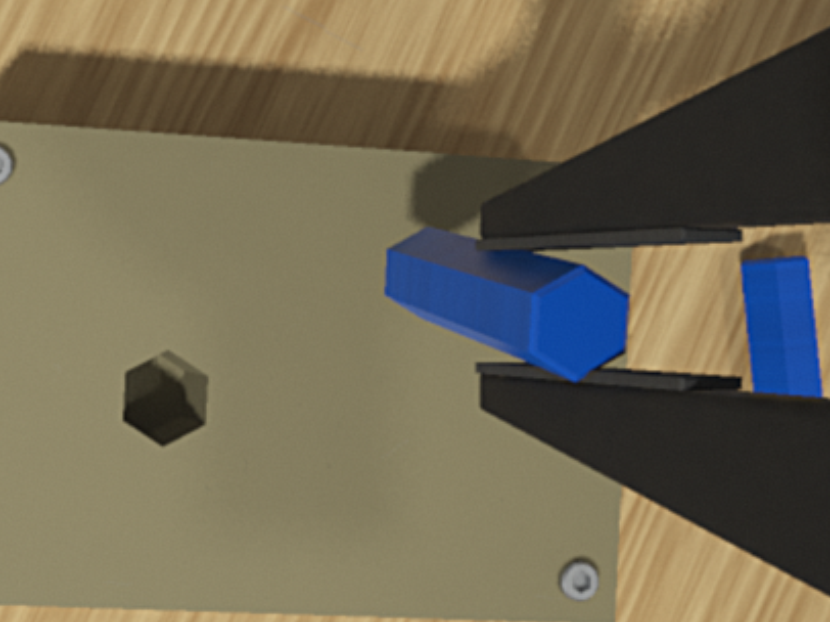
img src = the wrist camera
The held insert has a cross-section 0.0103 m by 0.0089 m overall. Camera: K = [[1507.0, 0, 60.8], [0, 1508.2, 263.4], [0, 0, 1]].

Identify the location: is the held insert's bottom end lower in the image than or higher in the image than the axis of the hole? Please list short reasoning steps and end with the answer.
Leading end at [422, 272], hole at [165, 398]
Gap along the axis ≈ 20.1 mm
Pushed straight in, it lands at [363, 274]
Its miss has a component of 141.7 px toward the top of the picture
Scale that way ≈ 8.1 px/mm
Offset = 141.7 / 8.1 = 17.5 mm
So: higher
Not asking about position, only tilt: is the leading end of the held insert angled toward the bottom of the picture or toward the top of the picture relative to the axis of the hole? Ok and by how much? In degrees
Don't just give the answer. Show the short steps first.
Leading end at [422, 272]
30 mm back along its center line: [539, 310]
If it were straight, that would be at [541, 266]
The difference has a component of 43.6 px toward the bottom of the picture
At about 10.87 px/mm, that's 43.6 / 10.87 = 4.0 mm
Its back end leans asin(4.0 / 30) = 8° that way, so its leading end points toward the top of the picture
So: up, 8°
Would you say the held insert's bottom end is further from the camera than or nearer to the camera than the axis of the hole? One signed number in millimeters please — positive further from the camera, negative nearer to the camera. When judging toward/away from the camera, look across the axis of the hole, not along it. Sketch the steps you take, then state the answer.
Leading end at [422, 272], hole at [165, 398]
Gap along the axis ≈ 20.1 mm
Pushed straight in, it lands at [363, 274]
Its miss has a component of 186.3 px further from the camera
Scale that way ≈ 7.88 px/mm
Offset = 186.3 / 7.88 = 23.6 mm
So: 23.6
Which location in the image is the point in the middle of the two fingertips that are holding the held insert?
[501, 306]
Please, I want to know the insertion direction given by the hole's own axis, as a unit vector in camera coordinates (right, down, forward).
[-0.13, 0.02, 0.99]
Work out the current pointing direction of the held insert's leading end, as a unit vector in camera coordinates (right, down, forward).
[-0.12, -0.11, 0.99]
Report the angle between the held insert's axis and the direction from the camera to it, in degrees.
22°
